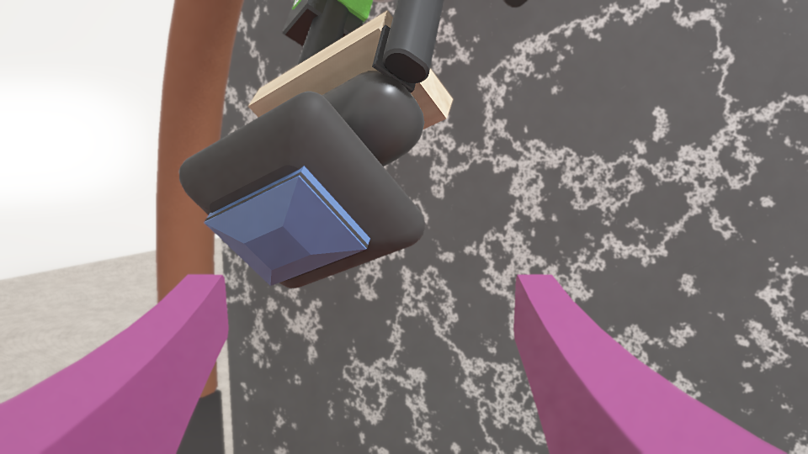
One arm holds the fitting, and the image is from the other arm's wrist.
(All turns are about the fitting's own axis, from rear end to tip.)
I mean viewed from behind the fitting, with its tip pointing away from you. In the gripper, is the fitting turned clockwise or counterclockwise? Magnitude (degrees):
counterclockwise, 13.5 deg
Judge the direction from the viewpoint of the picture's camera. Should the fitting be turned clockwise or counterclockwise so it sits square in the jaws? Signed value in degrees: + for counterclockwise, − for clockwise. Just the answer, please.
+13.5
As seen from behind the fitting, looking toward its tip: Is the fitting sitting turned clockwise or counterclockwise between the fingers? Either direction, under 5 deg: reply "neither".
counterclockwise
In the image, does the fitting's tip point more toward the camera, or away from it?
toward
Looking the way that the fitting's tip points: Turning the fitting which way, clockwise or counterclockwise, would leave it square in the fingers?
clockwise
